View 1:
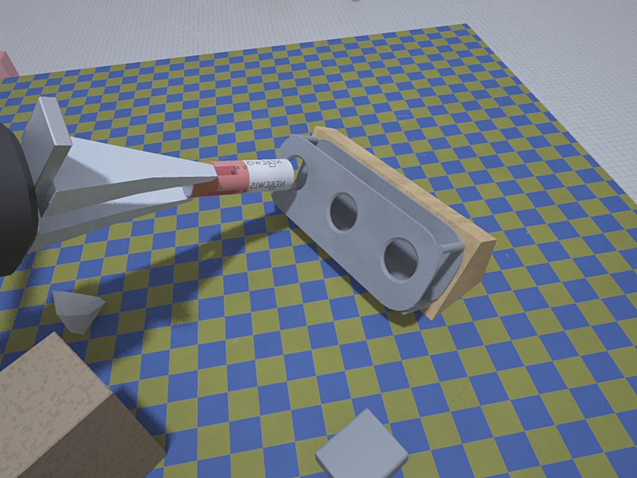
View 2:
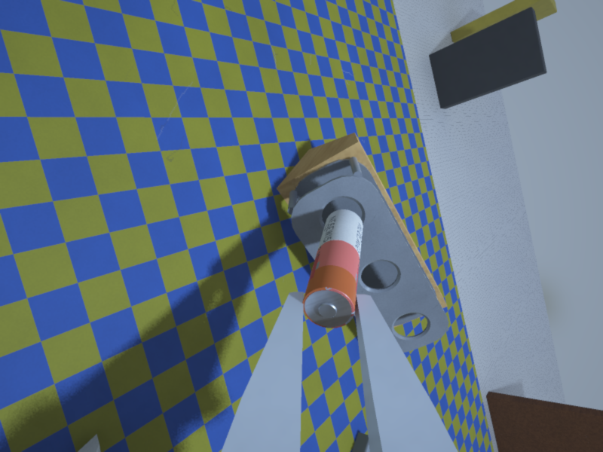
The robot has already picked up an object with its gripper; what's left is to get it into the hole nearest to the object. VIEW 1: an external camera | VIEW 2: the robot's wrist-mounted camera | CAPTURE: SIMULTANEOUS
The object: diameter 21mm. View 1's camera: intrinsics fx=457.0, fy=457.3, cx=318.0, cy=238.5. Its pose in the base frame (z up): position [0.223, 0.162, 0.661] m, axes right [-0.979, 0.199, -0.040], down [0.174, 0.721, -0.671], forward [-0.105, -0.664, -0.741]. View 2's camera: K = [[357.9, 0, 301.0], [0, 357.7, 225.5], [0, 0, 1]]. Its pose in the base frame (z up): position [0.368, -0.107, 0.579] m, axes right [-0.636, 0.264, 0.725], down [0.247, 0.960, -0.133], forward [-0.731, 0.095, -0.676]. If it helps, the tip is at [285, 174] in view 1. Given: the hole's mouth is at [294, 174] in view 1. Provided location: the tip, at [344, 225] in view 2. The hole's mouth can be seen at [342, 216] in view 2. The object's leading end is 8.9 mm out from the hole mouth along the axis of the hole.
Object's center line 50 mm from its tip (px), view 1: [217, 178]
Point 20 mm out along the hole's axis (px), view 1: [272, 173]
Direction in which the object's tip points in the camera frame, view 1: [0.80, -0.13, 0.58]
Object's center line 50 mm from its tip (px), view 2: [333, 278]
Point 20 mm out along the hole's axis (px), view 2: [345, 234]
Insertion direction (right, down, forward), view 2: [0.02, -0.49, 0.87]
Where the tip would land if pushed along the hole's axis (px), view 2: [342, 218]
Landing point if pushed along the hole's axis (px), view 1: [295, 174]

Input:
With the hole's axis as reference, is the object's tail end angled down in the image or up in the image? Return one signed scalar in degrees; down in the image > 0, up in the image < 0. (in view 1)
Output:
5

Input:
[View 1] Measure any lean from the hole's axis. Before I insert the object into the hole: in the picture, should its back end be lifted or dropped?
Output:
Lifted

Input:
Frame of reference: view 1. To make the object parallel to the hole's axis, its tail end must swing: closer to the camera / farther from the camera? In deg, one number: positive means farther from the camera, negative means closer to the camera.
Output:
-9

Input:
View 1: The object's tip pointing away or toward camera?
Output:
toward
